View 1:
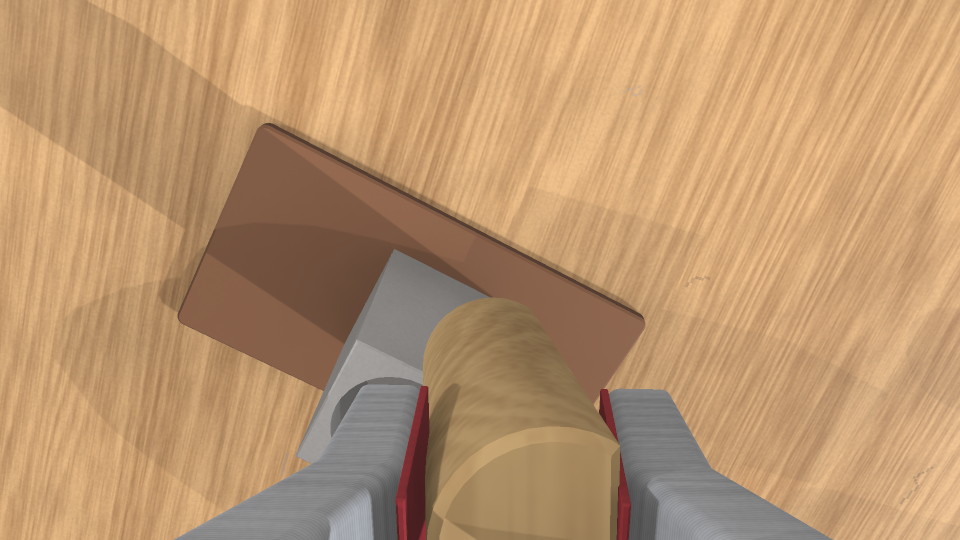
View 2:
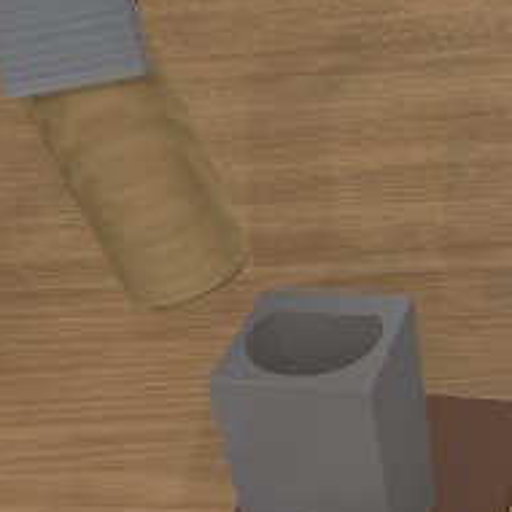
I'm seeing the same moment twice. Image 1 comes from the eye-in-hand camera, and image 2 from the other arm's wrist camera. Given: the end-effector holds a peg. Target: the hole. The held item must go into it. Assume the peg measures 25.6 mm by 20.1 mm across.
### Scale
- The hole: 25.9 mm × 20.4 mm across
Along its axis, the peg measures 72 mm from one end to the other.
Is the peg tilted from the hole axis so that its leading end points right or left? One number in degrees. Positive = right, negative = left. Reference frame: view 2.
12.2

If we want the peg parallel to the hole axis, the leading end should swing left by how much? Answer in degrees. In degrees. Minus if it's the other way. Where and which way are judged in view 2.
12.2

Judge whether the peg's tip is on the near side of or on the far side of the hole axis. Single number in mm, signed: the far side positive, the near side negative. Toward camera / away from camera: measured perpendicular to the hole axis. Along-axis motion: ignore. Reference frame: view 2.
19.9

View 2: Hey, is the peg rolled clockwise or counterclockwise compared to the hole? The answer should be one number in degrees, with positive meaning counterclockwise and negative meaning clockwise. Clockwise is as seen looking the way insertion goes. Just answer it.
28.2

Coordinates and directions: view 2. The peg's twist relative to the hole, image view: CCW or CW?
CCW

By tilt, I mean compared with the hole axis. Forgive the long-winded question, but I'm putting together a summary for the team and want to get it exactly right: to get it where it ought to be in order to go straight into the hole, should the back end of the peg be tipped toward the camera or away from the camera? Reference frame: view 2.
Toward

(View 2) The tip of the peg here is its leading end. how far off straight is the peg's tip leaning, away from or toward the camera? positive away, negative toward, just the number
-6.6°

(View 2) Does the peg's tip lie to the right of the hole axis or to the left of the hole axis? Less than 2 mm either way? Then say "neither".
Left

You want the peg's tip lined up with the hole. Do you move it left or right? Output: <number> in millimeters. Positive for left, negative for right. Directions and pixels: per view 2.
-19.9

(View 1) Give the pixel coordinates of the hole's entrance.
(393, 433)

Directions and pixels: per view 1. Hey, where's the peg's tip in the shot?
(491, 363)

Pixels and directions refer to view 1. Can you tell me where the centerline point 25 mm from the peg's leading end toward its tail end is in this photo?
(504, 405)

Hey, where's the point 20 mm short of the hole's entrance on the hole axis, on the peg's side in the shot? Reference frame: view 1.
(377, 492)

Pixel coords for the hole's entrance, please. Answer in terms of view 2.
(313, 335)

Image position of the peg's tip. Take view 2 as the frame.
(193, 276)

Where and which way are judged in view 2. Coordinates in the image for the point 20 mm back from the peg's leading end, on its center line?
(146, 185)

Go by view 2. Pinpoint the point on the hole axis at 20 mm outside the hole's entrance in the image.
(296, 241)

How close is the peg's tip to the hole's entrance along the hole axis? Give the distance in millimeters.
6.3 mm

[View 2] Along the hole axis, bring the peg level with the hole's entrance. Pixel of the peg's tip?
(199, 303)

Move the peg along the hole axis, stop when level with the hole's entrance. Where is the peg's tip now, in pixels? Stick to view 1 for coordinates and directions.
(492, 348)

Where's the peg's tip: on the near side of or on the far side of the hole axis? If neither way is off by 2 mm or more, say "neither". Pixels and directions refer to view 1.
Near side

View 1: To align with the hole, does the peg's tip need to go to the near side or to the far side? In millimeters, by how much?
Far side, 22.8 mm
